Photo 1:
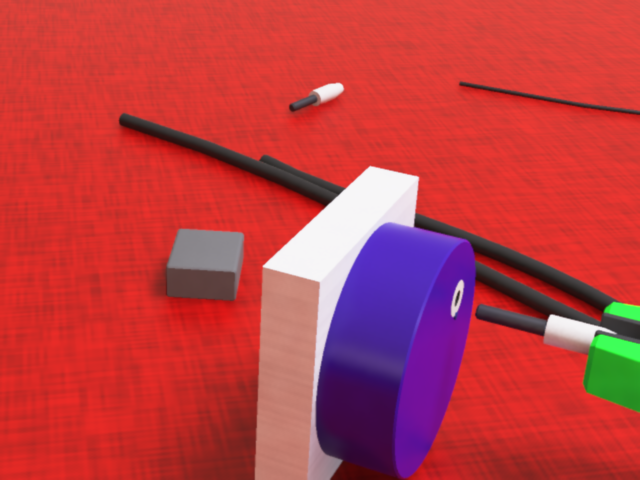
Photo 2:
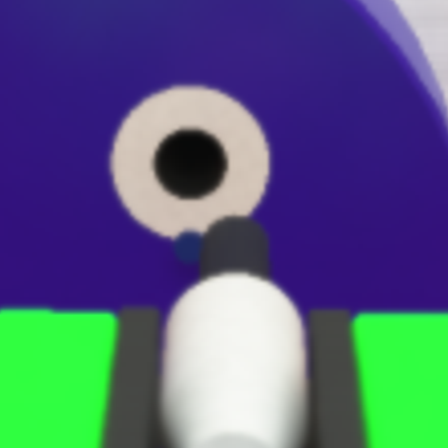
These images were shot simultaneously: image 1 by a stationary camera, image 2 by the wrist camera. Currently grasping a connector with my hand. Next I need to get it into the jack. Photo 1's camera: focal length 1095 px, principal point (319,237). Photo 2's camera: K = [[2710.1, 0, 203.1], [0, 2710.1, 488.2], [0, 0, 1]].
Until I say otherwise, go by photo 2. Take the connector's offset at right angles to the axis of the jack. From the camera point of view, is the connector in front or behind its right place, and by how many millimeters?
Behind, 3.5 mm
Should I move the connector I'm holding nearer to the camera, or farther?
I should move it nearer.
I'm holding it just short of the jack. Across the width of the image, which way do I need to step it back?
To the left.
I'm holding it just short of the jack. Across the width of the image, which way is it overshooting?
To the right.
